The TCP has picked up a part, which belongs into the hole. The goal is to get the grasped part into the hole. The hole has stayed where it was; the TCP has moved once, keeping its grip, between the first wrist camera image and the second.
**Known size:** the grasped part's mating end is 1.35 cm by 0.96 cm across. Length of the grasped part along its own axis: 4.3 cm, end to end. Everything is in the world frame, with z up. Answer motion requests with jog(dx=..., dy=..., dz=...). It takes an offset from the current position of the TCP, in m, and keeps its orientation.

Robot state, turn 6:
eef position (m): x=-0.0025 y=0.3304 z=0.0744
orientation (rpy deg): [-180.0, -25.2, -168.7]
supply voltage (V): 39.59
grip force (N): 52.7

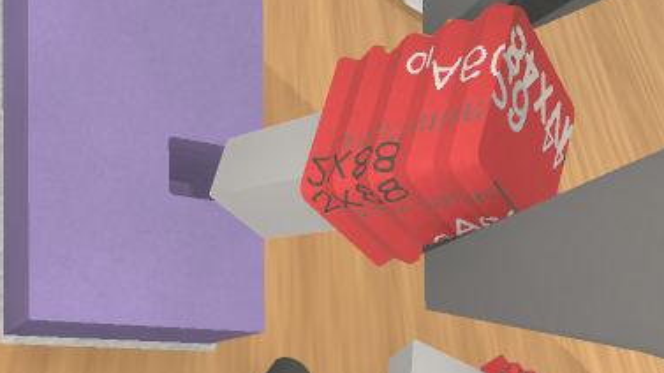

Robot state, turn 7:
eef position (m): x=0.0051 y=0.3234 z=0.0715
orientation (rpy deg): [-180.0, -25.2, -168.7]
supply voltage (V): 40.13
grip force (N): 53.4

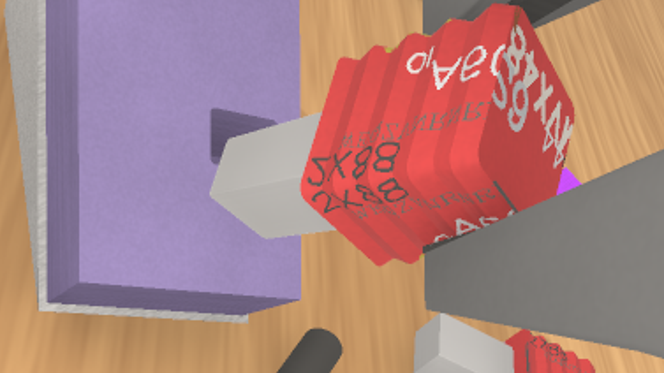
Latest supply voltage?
40.13 V
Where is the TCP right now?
x=0.0051 y=0.3234 z=0.0715
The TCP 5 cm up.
jog(dx=0.0000, dy=0.0000, dz=0.0500)
